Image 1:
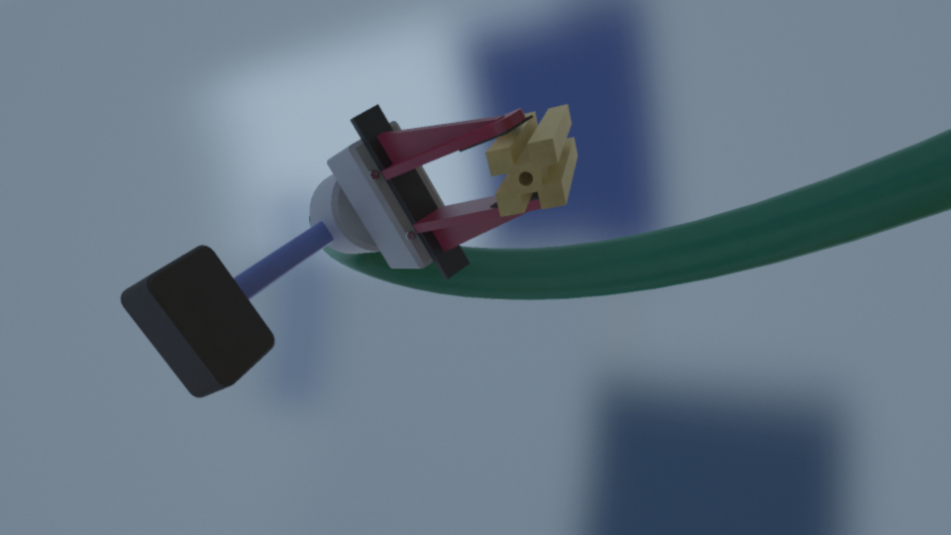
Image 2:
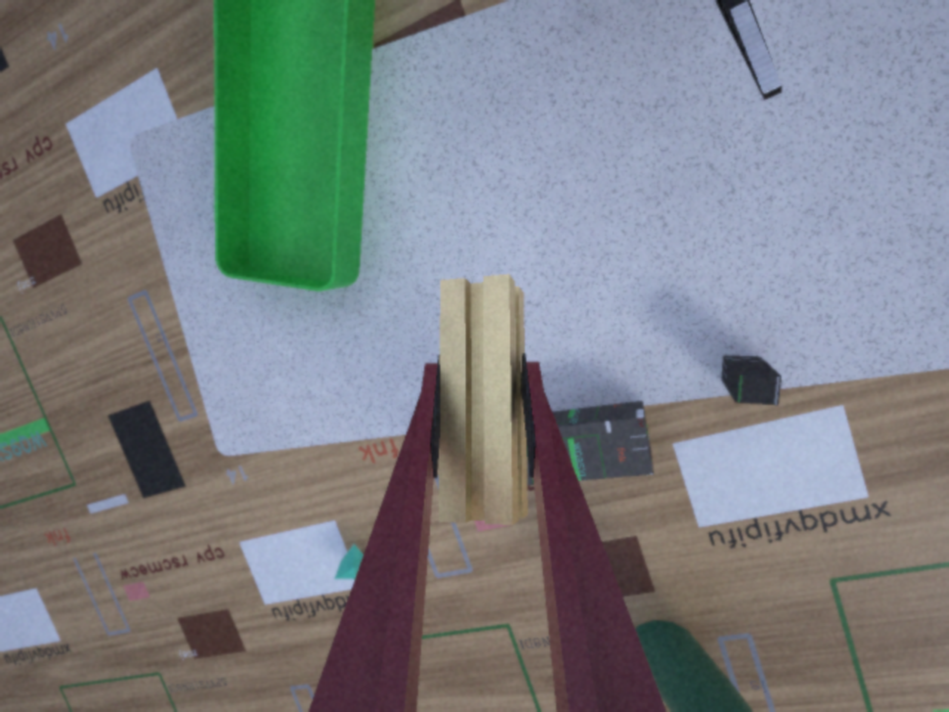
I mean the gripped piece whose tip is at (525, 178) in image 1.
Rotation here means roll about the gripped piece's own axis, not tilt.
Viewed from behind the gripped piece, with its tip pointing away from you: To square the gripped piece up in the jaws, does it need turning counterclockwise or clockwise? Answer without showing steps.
clockwise
